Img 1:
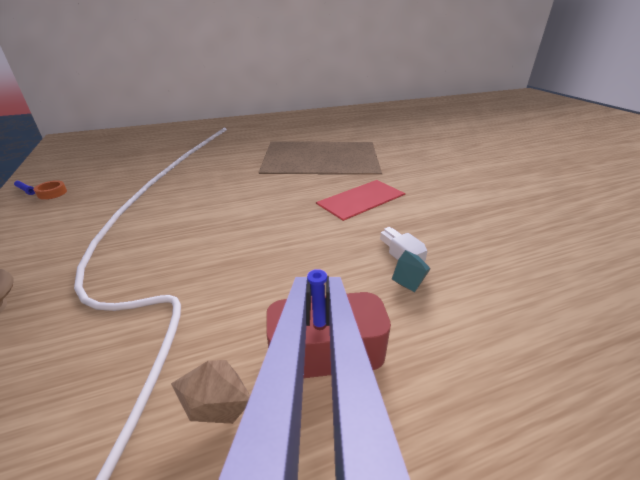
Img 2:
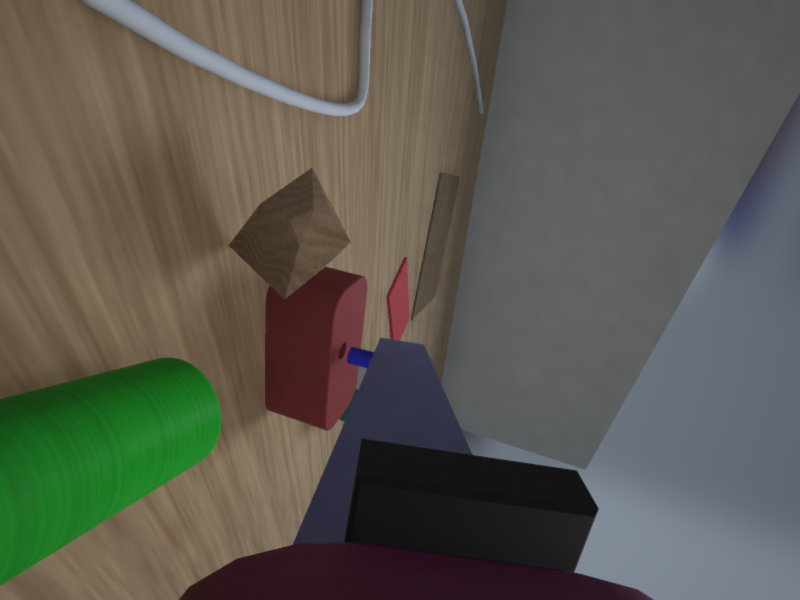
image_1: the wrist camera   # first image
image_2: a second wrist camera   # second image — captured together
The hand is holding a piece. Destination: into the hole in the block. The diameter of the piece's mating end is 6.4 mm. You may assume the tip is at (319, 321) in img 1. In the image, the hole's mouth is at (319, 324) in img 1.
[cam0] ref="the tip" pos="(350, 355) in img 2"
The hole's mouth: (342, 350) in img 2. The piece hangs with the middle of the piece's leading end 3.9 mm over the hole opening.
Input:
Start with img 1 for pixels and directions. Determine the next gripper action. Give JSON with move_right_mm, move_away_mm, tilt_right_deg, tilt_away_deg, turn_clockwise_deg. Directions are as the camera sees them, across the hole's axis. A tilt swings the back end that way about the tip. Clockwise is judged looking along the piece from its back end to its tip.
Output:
{"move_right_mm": 0.1, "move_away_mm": 1.6, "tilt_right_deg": 2, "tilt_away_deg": -1, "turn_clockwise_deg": 0}
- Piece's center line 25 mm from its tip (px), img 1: (317, 283)
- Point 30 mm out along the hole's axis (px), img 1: (319, 279)
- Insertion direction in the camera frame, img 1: [0.00, 0.82, 0.57]
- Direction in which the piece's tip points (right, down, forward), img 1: [0.04, 0.83, 0.56]
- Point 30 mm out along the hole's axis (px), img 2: (417, 373)
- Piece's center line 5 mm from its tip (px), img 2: (362, 358)
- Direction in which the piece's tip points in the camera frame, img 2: [-0.95, -0.21, 0.23]
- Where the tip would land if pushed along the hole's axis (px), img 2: (340, 352)
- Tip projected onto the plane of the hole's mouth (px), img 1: (319, 327)

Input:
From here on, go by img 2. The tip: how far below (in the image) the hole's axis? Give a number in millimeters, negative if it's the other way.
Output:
0.7

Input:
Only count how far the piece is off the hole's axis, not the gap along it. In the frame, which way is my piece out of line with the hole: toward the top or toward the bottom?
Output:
bottom
